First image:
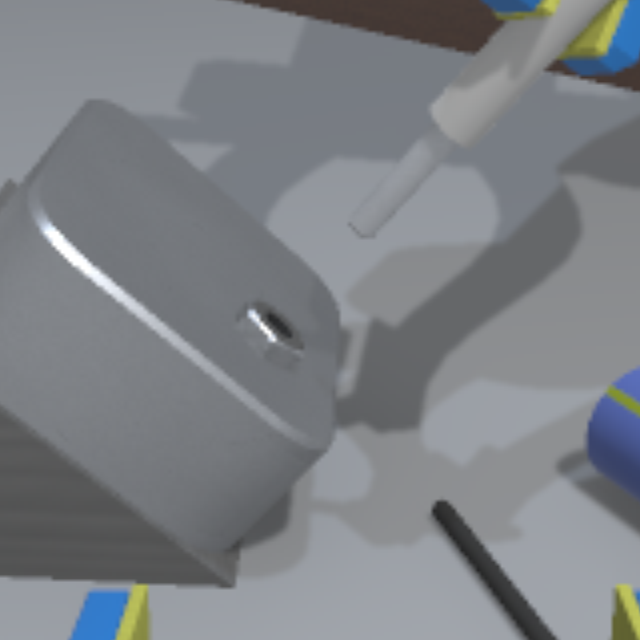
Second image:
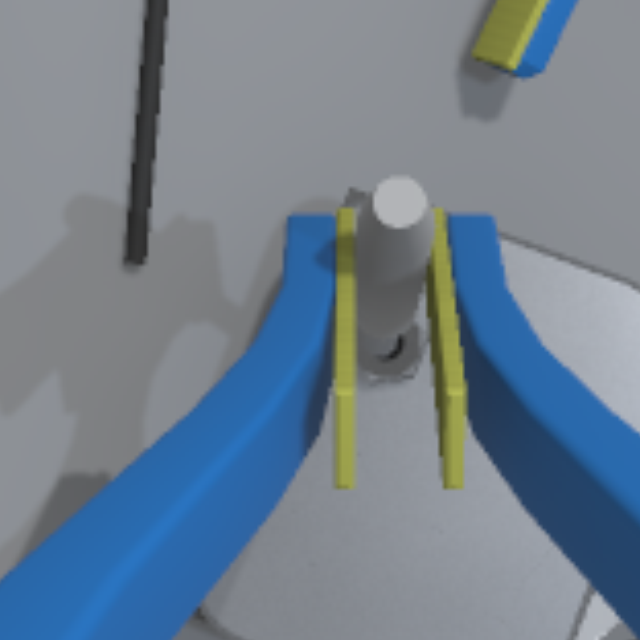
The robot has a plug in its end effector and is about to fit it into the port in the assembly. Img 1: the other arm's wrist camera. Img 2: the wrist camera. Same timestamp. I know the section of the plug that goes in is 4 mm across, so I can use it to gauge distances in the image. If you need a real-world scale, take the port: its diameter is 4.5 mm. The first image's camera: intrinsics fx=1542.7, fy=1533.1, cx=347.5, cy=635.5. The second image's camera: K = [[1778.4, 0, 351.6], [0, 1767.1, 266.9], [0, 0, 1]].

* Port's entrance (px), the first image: (278, 325)
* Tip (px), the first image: (358, 230)
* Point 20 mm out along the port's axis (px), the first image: (382, 214)
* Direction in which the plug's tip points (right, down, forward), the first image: [-0.63, 0.56, 0.54]
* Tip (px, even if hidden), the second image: (379, 342)
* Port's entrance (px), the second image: (386, 343)
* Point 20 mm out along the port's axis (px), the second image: (375, 327)
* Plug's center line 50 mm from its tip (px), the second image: (395, 226)
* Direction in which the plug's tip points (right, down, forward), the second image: [-0.02, 0.25, 0.97]
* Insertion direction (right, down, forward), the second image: [0.08, 0.13, 0.99]
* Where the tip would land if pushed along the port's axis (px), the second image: (387, 353)
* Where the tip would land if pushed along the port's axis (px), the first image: (275, 318)
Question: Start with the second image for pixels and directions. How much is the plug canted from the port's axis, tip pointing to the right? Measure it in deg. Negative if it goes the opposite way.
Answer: -5
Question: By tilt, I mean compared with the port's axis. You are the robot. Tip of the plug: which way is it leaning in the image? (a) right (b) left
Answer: b
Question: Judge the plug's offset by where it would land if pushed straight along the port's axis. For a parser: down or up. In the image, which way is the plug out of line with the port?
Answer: down
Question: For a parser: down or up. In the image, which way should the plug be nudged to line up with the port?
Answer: up
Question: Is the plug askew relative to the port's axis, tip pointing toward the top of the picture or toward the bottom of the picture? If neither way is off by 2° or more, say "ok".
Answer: Down
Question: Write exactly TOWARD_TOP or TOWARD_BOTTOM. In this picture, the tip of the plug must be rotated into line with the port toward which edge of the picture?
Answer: TOWARD_TOP
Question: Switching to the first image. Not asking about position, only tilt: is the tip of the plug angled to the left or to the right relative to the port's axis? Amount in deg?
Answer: Right, 1°
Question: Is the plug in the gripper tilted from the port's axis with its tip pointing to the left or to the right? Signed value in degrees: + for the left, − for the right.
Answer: -1
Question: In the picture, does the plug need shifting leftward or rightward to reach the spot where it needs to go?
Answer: It needs shifting rightward.
